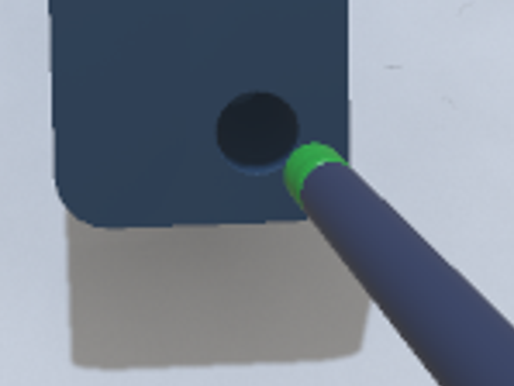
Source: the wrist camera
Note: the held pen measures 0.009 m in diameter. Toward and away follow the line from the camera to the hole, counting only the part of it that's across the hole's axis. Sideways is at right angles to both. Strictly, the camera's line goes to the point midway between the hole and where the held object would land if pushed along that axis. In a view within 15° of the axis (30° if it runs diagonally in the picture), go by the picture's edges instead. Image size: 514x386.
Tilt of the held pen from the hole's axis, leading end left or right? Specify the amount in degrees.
6° left
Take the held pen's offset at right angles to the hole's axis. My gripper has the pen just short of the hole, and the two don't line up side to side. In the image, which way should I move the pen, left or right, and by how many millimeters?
Left, 5 mm
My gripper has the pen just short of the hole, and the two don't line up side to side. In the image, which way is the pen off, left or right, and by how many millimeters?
Right, 5 mm
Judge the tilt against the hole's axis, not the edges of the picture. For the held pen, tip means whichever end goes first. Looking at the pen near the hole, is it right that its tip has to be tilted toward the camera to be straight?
Yes
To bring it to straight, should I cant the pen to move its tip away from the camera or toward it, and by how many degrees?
Tip toward the camera, 4°
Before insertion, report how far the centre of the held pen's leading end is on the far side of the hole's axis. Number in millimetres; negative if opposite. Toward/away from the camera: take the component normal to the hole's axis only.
4
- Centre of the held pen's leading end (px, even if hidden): (312, 172)
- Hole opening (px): (257, 133)
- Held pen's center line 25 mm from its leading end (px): (368, 234)
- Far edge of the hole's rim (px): (274, 168)
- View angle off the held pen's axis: 23°
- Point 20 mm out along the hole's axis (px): (280, 186)
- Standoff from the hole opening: 13 mm
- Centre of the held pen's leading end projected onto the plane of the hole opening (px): (295, 139)
